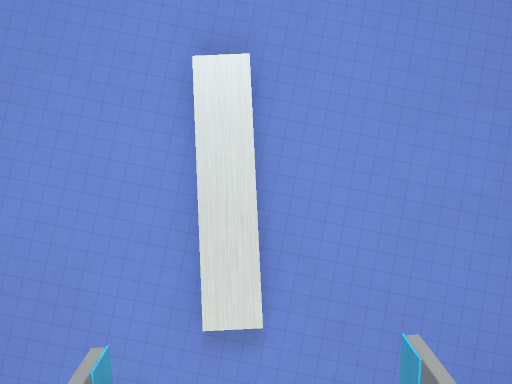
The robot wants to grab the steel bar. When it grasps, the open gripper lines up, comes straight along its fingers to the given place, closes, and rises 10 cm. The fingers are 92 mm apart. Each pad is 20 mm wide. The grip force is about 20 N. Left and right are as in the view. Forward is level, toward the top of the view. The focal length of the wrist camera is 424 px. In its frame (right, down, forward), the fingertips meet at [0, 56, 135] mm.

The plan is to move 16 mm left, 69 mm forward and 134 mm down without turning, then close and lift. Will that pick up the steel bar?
Yes

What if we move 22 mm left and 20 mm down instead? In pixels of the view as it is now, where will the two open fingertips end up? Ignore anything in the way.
[69, 354] and [321, 344]

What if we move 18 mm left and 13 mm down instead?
[71, 360] and [334, 349]

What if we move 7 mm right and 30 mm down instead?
[154, 346] and [390, 336]

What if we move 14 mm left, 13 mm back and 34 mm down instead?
[103, 375] and [334, 366]

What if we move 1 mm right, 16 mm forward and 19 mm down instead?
[132, 311] and [382, 301]
